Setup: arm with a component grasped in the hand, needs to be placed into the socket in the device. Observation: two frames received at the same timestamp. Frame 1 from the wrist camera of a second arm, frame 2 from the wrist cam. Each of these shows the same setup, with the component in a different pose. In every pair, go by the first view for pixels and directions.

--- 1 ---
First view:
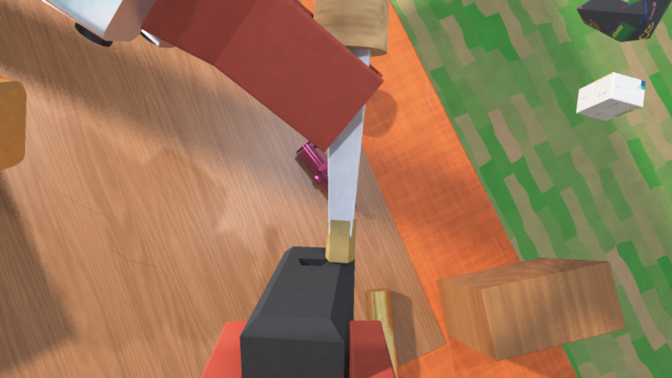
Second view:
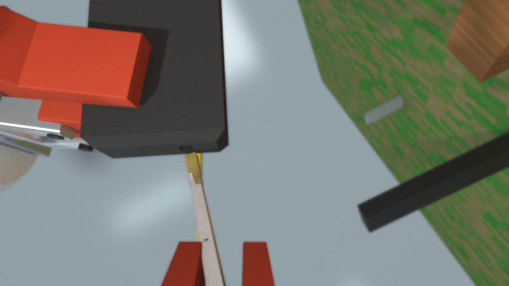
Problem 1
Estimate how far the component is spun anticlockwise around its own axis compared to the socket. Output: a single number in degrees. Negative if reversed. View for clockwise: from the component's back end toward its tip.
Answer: -1
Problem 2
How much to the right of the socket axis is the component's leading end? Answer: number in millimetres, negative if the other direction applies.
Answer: 5.0
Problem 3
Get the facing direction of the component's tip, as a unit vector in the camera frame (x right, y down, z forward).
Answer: [-0.05, 0.99, 0.09]

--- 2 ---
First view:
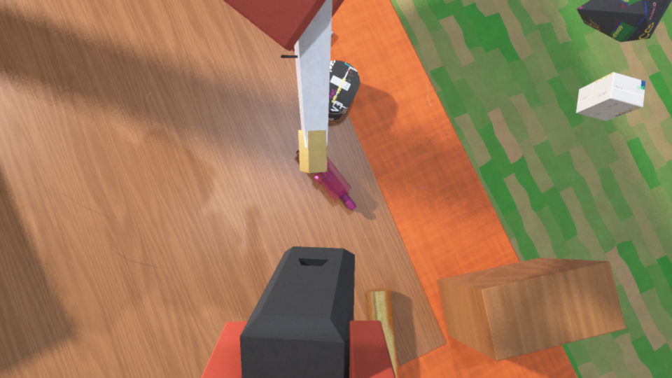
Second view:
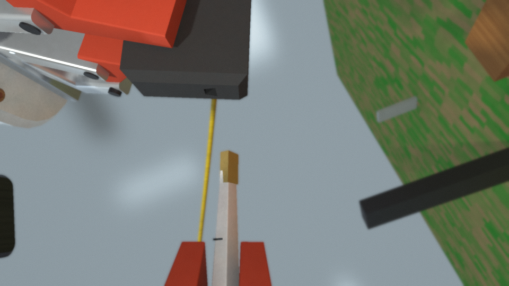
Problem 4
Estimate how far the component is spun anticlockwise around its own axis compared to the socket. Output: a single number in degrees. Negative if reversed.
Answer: 25
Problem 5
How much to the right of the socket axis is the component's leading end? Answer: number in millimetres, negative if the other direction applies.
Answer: 0.7
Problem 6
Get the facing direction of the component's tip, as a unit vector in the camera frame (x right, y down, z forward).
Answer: [0.02, 0.98, 0.21]

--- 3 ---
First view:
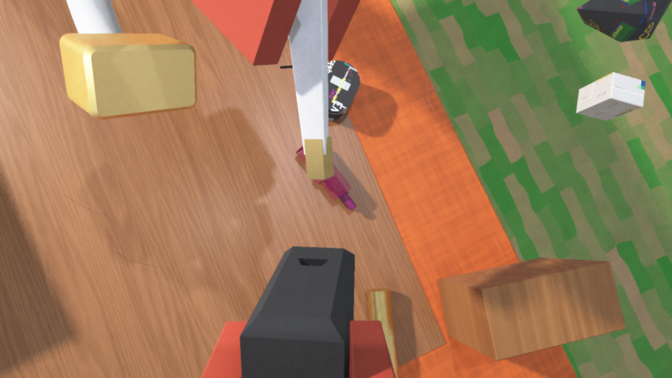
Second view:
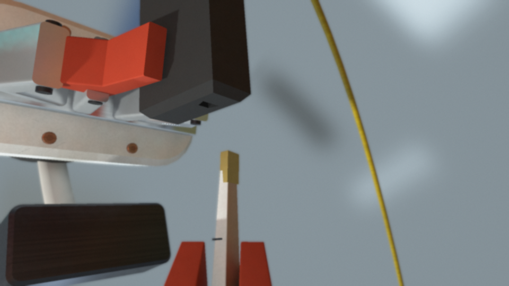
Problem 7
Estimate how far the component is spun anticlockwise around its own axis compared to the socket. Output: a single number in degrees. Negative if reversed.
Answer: -11
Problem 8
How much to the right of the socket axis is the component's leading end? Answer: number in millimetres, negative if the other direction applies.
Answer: 1.1
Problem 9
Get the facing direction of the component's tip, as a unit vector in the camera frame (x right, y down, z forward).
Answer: [0.06, 0.96, 0.29]

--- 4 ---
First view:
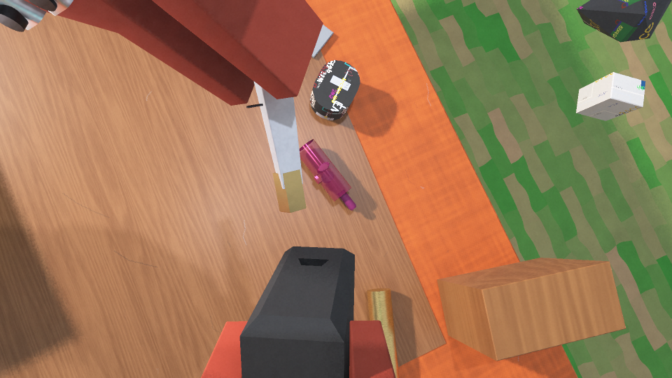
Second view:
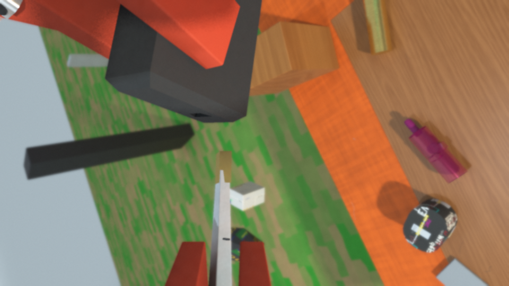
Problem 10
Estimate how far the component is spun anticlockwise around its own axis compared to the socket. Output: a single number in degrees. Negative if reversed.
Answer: 35
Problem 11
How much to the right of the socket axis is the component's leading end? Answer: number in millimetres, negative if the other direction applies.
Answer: -3.2
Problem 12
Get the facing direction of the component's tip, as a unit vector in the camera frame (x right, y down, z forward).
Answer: [0.14, 0.96, 0.23]

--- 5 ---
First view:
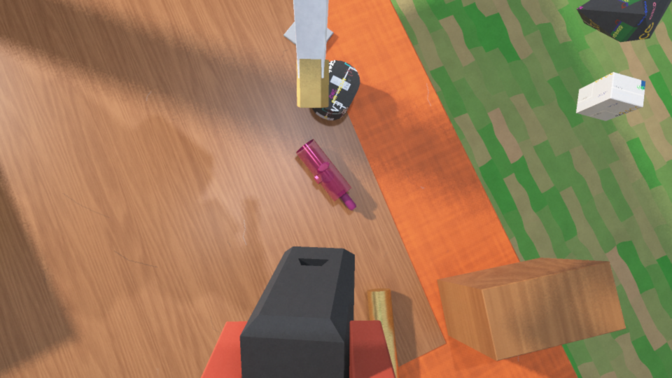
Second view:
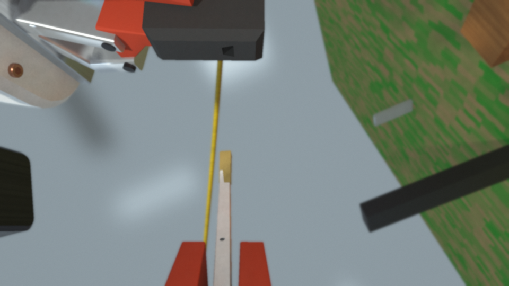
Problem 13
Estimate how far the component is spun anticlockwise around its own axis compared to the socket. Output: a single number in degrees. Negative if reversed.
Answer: 0
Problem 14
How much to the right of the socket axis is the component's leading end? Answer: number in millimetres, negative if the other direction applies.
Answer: 0.0
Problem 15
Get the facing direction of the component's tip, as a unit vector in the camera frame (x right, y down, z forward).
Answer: [-0.01, 0.97, 0.24]

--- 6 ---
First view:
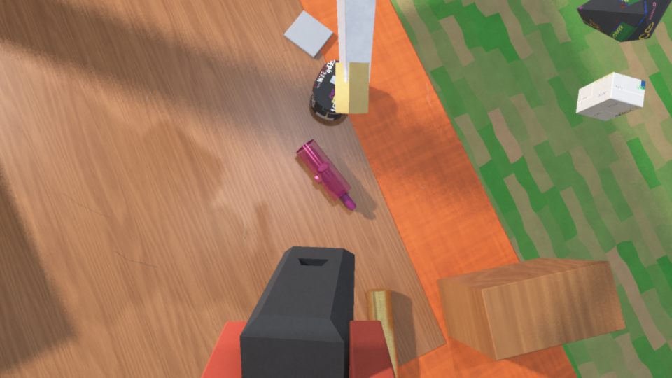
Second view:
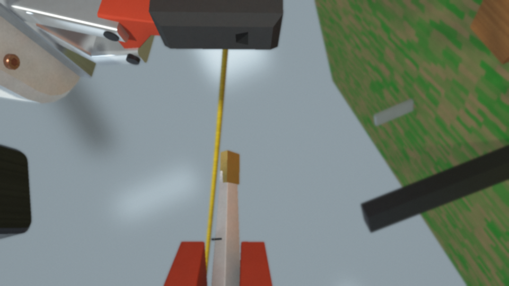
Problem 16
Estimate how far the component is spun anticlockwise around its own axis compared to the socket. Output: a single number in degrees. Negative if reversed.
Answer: 31
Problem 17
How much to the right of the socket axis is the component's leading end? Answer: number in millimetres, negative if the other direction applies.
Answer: 7.1
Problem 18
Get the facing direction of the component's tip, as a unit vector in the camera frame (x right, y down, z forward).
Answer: [-0.01, 0.97, 0.24]
